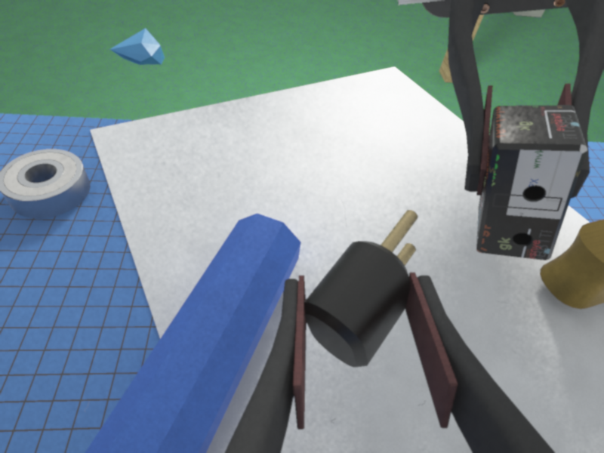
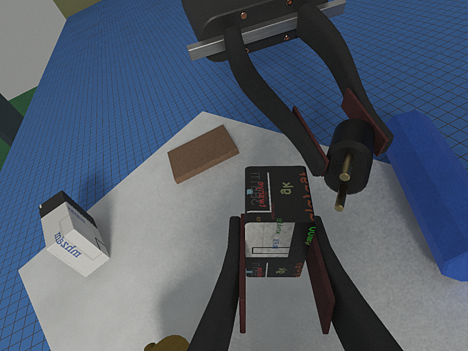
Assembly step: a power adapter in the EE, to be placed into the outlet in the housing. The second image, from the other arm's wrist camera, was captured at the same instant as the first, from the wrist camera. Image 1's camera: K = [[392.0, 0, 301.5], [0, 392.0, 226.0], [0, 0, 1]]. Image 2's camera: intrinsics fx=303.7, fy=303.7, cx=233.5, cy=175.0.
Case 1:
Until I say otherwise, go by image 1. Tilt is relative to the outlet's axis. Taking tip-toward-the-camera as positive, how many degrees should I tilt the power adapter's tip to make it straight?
-11 degrees
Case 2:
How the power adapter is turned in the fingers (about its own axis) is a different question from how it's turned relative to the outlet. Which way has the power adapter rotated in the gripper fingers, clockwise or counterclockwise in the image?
Counterclockwise
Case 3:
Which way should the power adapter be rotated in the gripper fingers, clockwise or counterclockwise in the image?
Clockwise
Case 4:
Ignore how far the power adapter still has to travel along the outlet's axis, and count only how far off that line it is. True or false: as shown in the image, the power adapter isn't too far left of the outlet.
False
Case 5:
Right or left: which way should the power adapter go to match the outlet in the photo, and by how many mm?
Right, 35 mm
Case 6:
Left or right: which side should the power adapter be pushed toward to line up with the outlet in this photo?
right
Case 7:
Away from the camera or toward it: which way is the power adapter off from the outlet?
away
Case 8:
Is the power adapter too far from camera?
Yes
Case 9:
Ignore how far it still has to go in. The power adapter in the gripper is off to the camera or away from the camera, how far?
Away from the camera, 2 mm.
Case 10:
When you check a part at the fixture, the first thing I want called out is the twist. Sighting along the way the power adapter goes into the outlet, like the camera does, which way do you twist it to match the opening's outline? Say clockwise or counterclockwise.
counterclockwise
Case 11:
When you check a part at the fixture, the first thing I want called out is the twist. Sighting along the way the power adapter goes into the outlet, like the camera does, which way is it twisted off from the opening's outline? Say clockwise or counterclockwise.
clockwise
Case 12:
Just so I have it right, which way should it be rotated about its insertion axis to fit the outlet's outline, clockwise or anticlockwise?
Anticlockwise
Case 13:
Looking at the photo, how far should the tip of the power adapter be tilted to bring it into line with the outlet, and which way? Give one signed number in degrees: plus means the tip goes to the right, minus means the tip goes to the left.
-22°
